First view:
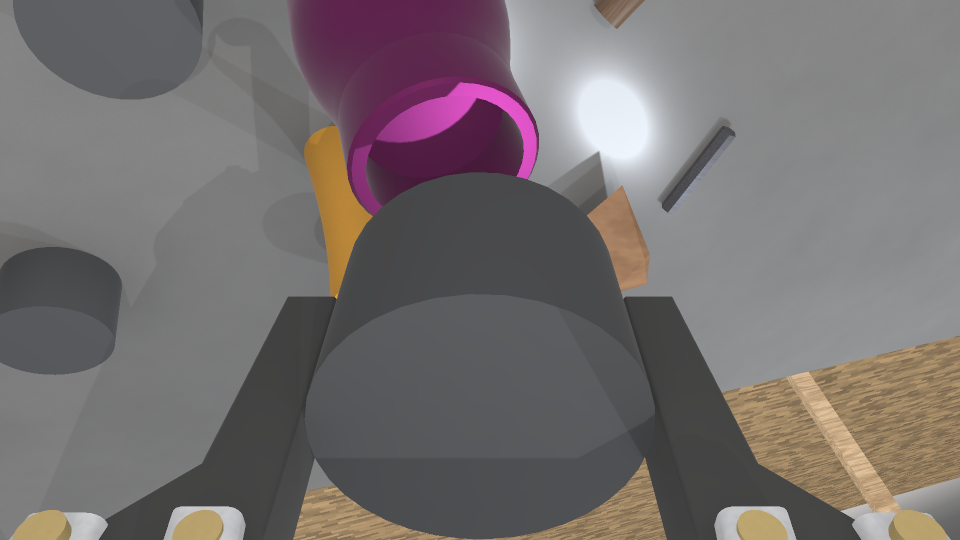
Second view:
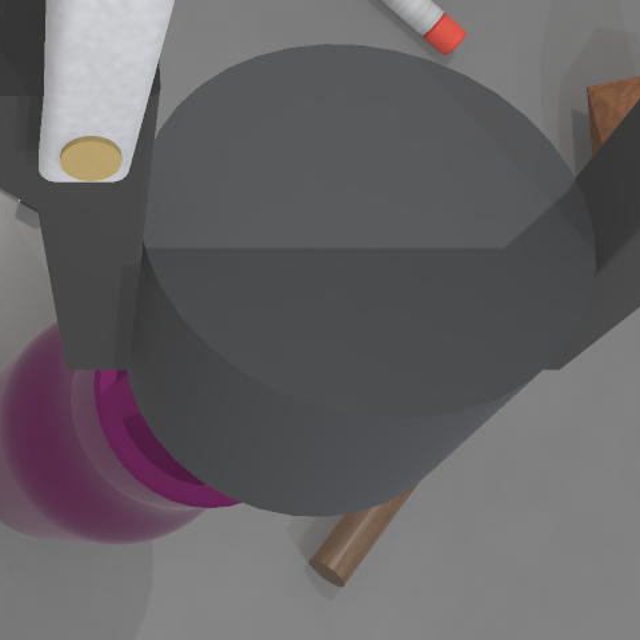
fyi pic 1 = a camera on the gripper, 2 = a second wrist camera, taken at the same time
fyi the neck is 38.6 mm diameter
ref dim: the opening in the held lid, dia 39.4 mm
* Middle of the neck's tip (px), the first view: (446, 165)
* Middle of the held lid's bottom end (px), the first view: (479, 292)
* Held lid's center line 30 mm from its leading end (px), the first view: (479, 430)
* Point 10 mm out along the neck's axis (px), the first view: (458, 199)
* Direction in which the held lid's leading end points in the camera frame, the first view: [0.00, -0.56, 0.83]
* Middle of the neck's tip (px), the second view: (208, 389)
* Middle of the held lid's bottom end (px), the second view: (294, 351)
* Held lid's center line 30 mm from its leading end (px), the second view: (361, 213)
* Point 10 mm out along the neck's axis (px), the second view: (233, 380)
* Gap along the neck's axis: 32.7 mm
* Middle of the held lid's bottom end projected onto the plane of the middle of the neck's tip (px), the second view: (198, 388)
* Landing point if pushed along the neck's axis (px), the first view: (438, 166)
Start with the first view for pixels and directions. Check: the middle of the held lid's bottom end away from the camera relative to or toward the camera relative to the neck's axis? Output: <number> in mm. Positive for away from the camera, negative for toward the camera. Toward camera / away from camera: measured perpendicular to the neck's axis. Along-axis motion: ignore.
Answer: -0.4
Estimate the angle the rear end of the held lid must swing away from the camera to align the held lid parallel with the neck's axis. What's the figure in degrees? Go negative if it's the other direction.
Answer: 19
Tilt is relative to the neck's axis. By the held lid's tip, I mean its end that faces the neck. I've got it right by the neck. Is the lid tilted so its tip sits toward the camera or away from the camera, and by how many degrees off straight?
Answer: Tip away from the camera, 19°
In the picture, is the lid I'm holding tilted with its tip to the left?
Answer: No
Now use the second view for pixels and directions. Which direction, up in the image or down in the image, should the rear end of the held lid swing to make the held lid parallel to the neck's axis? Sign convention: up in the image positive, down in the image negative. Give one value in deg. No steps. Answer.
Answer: -20
